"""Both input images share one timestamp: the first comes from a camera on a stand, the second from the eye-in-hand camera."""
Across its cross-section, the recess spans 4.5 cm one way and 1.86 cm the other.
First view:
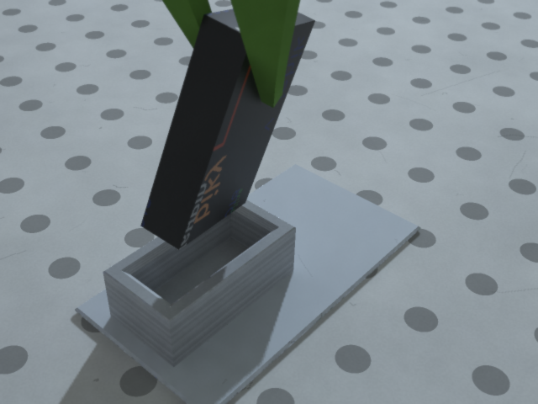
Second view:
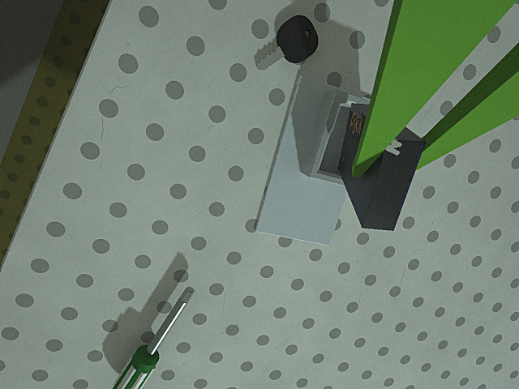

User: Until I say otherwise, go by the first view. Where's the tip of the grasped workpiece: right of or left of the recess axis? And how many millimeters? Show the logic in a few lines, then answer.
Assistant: Tip at [196, 213], recess at [203, 247]
Gap along the axis ≈ 15.9 mm
Pushed straight in, it lands at [198, 252]
Its miss has a component of 4.6 px left
Scale that way ≈ 3.13 px/mm
Offset = 4.6 / 3.13 = 1.5 mm
Final answer: 1.5 mm left
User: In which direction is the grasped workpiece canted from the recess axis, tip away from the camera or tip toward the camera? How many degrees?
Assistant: 5° toward
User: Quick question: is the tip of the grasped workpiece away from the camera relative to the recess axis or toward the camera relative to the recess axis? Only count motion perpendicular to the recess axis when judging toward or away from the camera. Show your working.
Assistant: The first view: tip at [196, 213], recess at [203, 247]
The second view: tip at [355, 138], recess at [343, 140]
Let g be the gap along the axis, d the offset away from the first view's camera, and s the offset to the right in the first view
s ≈ -1.5 mm
In the first view it looks 10.5 mm out along the axis: 0.75 g + 0.67 d = 10.5
In the second view it looks -2.6 mm across the axis (down is positive): 0.74 d + 0.67 s = -2.6
Solving: g = 15.9 mm, d = -2.2 mm
Final answer: toward
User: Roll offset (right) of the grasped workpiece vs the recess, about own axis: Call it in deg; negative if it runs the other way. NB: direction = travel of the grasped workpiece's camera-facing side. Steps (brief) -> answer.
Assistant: Across its tip, its midline runs from [178, 203] to [214, 224]
Matched to the recess, that would run from [181, 201] to [211, 226]
So it's rolled about 13° right
Final answer: +13
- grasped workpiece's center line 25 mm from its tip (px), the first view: [220, 144]
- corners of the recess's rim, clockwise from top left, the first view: [130, 270], [230, 204], [271, 227], [170, 299]
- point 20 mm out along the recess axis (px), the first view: [200, 198]
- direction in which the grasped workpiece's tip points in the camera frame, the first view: [-0.32, 0.82, 0.48]
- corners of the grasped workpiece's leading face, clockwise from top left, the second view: [351, 102], [376, 104], [359, 170], [337, 168]
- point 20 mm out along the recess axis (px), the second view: [358, 143]
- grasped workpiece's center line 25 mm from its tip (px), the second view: [366, 153]
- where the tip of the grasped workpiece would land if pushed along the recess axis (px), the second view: [343, 136]
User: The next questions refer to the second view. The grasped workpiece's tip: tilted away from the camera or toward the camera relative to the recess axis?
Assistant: away
